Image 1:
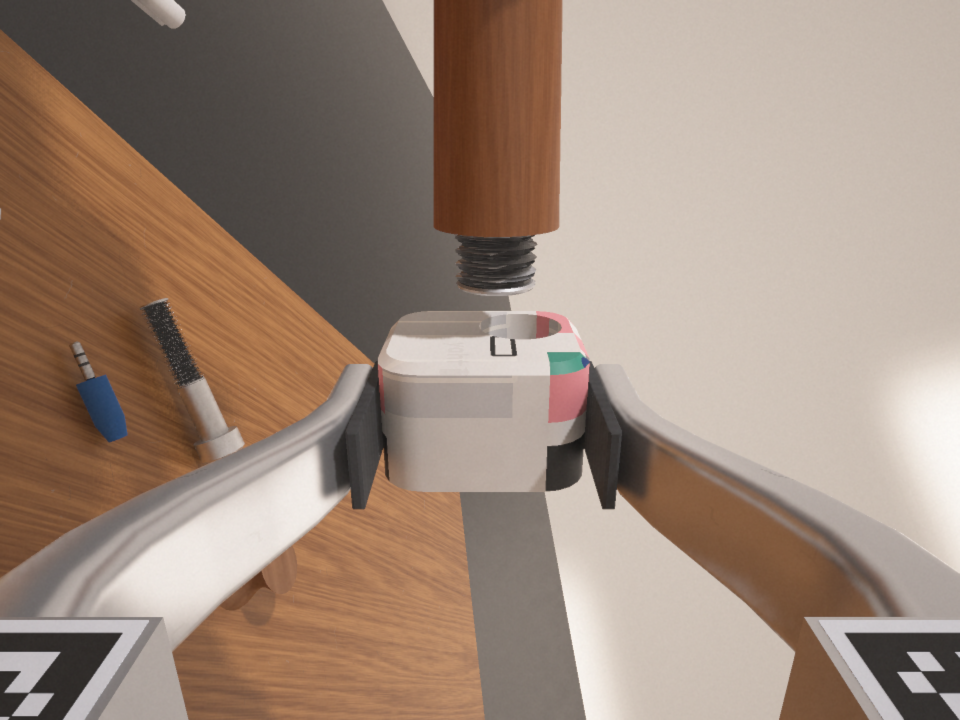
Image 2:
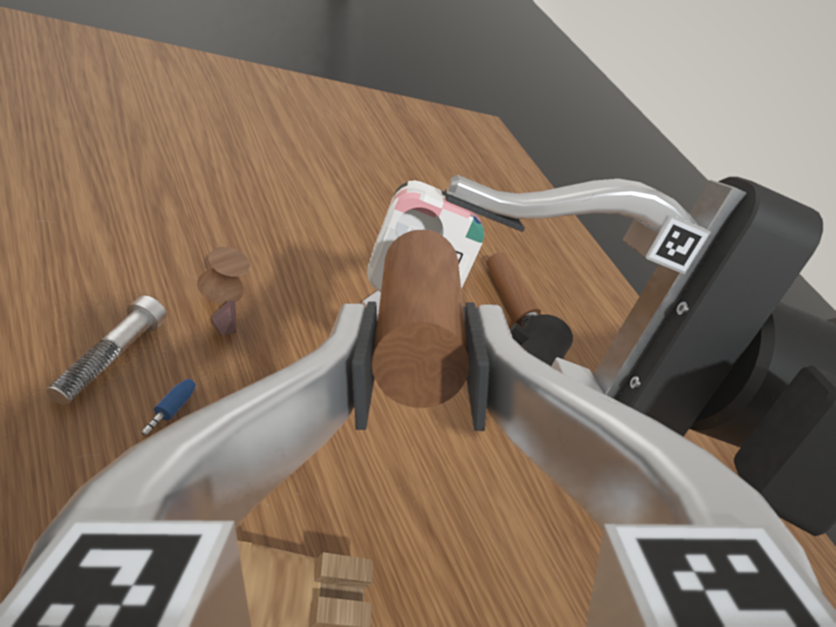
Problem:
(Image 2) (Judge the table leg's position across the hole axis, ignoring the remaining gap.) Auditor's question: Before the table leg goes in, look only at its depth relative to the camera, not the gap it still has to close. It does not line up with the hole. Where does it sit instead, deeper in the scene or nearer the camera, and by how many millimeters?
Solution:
Deeper in the scene, 5.9 mm
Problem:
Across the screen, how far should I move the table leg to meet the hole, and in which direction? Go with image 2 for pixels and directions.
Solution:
0.9 mm to the left
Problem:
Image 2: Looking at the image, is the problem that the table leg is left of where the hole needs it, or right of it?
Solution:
It's right of it.
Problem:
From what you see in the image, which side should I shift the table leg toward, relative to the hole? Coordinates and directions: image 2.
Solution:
The left
